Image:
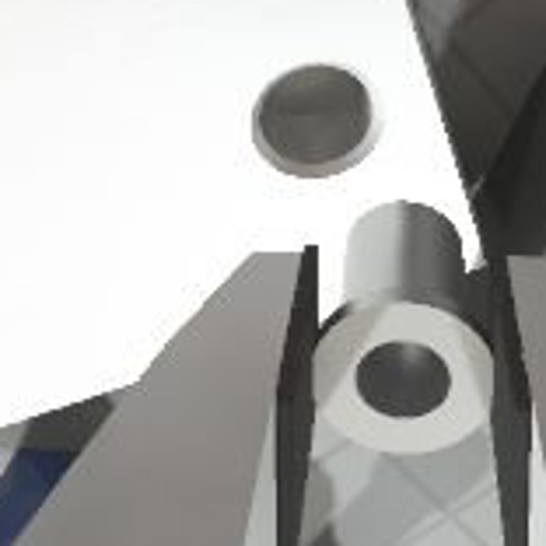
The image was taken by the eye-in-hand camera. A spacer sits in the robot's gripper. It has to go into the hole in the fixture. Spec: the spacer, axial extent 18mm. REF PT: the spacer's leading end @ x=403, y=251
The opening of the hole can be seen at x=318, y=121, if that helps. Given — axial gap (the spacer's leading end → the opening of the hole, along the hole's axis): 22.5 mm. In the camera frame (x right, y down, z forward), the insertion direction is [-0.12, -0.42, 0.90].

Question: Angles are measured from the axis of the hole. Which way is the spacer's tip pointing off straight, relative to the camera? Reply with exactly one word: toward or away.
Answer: away
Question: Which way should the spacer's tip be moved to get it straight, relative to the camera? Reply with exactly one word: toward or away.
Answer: toward
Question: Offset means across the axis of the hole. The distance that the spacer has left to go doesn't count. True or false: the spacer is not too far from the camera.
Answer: False
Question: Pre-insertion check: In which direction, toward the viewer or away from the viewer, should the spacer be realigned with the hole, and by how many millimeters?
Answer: Toward the viewer, 1.8 mm
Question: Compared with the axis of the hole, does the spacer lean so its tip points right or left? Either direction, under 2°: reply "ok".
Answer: right
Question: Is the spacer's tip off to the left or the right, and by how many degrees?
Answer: The right, 11°
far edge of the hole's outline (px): x=332, y=167
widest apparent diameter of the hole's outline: 115 px
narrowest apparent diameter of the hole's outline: 98 px
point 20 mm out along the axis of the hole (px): x=348, y=233
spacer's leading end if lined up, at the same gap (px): x=353, y=250
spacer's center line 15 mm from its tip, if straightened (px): x=440, y=363
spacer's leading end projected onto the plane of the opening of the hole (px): x=361, y=123
